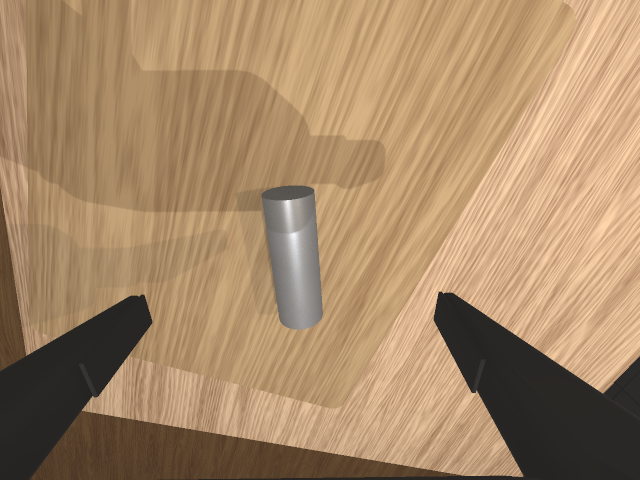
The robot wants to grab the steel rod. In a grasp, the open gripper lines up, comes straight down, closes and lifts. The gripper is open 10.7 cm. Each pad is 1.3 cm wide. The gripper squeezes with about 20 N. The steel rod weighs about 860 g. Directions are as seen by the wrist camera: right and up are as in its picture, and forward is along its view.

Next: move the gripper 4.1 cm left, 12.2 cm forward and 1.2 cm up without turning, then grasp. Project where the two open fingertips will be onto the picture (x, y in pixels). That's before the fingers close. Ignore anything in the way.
(184, 257) and (322, 256)

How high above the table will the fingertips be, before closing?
1.5 cm

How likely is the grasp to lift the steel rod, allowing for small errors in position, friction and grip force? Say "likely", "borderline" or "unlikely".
likely
